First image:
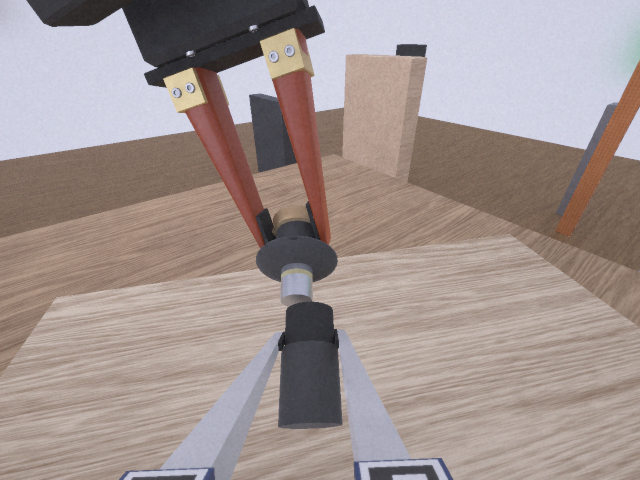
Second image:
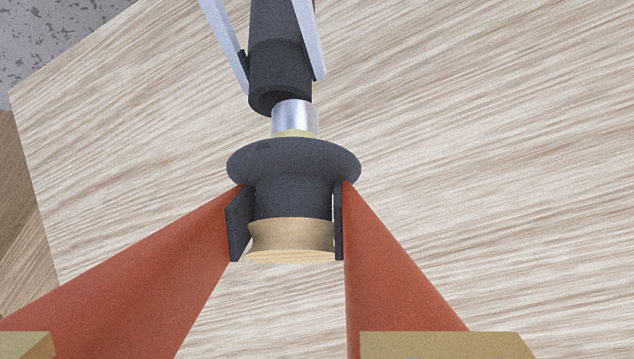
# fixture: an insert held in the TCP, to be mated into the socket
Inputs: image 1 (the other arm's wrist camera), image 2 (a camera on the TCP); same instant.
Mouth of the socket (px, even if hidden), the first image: (309, 311)
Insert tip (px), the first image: (296, 301)
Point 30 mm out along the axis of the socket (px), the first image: (309, 264)
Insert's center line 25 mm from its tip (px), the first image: (297, 263)
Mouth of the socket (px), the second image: (280, 103)
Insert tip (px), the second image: (295, 111)
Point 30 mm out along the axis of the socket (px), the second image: (278, 171)
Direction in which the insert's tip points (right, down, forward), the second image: [0.00, -0.94, 0.34]
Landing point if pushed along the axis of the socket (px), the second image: (295, 98)
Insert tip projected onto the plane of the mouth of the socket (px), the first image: (296, 311)
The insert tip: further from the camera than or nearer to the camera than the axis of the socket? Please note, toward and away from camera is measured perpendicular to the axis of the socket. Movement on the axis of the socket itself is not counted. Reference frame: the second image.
Nearer
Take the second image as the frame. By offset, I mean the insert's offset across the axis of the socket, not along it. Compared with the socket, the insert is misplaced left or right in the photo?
Right
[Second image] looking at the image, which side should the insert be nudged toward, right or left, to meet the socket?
left
